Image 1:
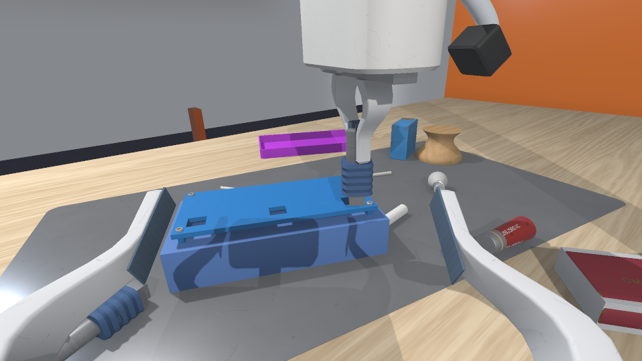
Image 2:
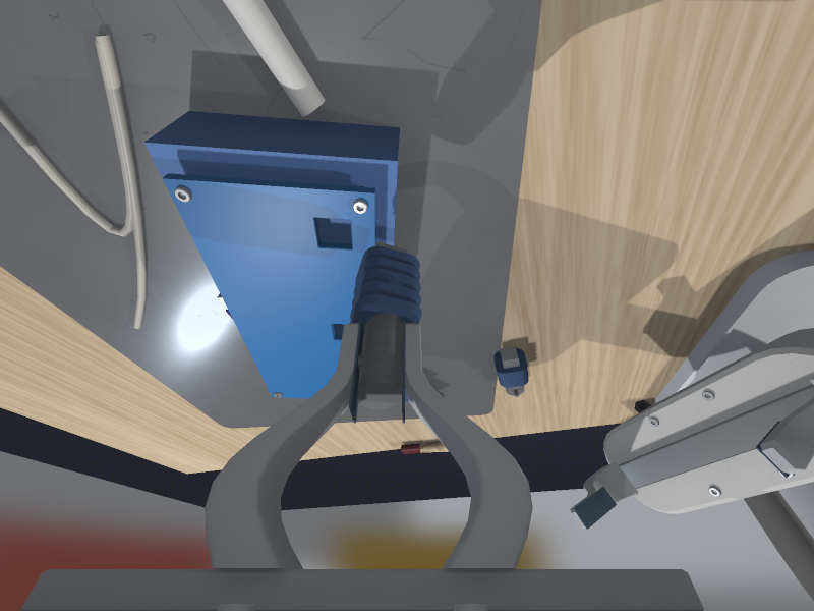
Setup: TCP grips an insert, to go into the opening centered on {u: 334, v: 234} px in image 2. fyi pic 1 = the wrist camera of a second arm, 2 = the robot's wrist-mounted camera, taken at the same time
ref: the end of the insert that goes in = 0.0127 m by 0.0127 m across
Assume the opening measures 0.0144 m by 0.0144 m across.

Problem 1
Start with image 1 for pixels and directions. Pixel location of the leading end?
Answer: (356, 202)

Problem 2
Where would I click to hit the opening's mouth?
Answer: (350, 200)

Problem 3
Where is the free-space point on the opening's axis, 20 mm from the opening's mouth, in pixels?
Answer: (350, 180)

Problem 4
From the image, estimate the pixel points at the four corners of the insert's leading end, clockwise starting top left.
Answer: (348, 199), (363, 198), (364, 205), (349, 205)

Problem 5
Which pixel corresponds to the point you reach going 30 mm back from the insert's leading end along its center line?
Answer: (356, 168)

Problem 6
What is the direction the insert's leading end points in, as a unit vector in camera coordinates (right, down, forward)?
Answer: [0.03, 0.92, 0.39]

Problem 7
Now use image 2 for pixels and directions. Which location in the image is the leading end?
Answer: (387, 257)

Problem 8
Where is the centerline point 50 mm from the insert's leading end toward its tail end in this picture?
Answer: (381, 362)

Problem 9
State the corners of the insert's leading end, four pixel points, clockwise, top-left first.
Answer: (377, 241), (406, 249), (397, 271), (369, 263)

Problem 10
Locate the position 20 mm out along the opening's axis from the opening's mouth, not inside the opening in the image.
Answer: (325, 265)

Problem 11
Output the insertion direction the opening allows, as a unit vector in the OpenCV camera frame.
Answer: [0.01, -0.74, 0.67]

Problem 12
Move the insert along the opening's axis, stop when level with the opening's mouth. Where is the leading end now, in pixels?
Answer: (389, 243)

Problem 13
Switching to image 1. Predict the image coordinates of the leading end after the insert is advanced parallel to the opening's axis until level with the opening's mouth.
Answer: (356, 212)

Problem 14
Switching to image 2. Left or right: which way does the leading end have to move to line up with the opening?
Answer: Left

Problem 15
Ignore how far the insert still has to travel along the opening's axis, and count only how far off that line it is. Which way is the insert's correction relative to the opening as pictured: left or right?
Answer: Left

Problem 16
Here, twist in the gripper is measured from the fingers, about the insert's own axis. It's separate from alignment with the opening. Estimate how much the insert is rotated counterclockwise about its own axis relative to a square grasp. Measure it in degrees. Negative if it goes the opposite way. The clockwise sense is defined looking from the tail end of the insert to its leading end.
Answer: -19

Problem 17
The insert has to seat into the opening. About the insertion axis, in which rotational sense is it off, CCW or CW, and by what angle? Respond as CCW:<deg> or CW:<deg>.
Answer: CW:15

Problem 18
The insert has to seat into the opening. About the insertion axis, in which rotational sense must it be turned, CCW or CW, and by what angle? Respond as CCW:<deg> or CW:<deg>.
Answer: CCW:15

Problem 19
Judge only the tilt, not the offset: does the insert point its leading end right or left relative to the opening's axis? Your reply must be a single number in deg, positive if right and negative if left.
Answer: -1
